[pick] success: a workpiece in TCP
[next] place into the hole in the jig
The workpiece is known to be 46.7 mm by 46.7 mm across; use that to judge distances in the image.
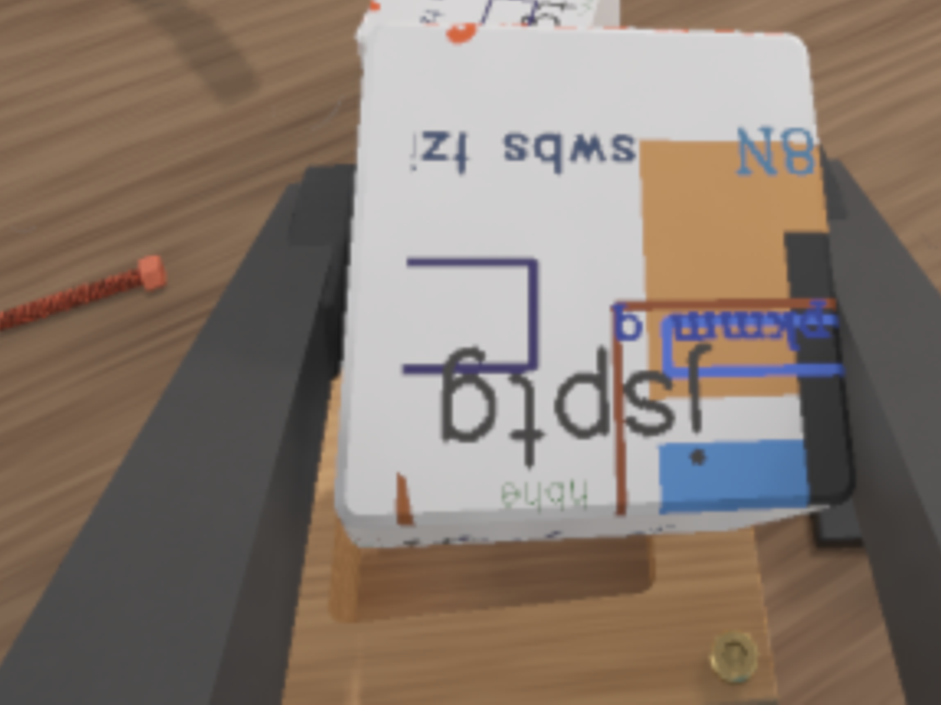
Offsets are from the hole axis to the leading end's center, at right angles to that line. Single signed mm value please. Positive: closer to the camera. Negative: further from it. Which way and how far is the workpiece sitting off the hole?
11.7
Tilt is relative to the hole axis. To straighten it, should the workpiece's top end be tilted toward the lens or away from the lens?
Away from the lens, 20.4 degrees.
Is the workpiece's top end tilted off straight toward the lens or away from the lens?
Toward the lens, 20.4 degrees.
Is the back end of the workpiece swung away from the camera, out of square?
No
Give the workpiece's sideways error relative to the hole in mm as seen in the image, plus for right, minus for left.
+9.8 mm
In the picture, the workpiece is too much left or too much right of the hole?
Too much right
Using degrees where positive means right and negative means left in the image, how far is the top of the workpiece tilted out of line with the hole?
6.2°
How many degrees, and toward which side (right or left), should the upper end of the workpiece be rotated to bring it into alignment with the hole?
6.2° to the left
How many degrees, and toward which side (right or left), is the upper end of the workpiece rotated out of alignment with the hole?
6.2° to the right
